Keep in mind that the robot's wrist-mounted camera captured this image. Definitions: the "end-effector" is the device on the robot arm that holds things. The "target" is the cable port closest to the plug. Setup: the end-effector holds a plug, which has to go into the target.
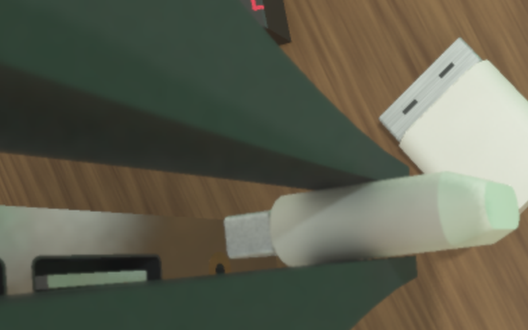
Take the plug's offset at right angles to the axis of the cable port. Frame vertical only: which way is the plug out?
Toward the top
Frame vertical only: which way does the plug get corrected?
Toward the bottom
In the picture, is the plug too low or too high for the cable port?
It's too high in the picture.
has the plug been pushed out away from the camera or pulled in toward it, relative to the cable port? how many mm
pushed out away from the camera, 5 mm
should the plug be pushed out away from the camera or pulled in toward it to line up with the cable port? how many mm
pulled in toward the camera, 5 mm
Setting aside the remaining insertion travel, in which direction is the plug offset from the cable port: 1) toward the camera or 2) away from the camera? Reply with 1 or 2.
2
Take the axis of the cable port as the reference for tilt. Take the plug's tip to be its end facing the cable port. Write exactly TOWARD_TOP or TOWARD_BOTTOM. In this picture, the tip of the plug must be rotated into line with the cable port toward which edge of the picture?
TOWARD_TOP
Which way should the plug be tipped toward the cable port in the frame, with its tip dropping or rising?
rising
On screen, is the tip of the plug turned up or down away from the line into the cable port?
down
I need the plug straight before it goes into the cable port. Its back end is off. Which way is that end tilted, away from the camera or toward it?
Toward the camera.
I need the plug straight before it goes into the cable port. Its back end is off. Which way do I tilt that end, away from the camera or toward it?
Away from the camera.
